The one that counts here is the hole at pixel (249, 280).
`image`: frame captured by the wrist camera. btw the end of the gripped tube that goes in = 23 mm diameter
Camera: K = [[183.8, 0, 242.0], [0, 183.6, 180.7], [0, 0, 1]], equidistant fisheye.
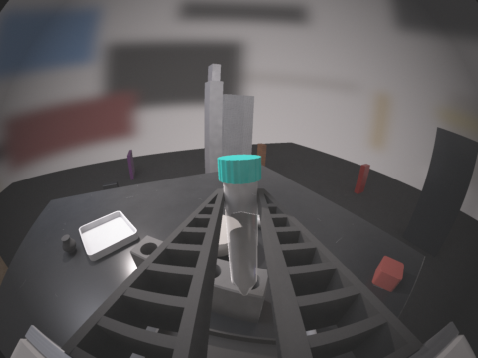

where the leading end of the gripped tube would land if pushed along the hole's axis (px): x=244, y=294
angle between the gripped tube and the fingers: 97°
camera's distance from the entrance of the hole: 19.7 cm
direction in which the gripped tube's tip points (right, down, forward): [0.03, 0.97, 0.25]
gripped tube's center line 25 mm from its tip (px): x=244, y=275

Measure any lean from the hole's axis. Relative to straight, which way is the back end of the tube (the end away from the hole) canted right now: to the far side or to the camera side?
Far side
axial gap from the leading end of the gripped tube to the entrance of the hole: 2 mm
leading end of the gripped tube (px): x=244, y=293
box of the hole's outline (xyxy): [237, 272, 260, 290]

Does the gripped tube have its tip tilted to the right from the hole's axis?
yes

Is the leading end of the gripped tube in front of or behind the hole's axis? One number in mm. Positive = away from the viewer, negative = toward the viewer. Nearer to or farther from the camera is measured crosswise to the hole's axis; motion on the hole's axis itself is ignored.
-18

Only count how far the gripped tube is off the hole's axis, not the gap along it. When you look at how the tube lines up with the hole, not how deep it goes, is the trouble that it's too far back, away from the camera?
No
